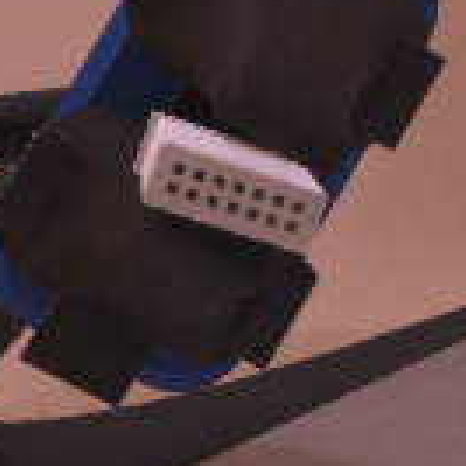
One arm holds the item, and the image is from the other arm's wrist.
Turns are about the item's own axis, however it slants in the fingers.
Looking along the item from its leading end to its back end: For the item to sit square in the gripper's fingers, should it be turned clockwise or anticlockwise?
Clockwise

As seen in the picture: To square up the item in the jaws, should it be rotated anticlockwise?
No

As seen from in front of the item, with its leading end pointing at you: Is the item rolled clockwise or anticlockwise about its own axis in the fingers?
Anticlockwise
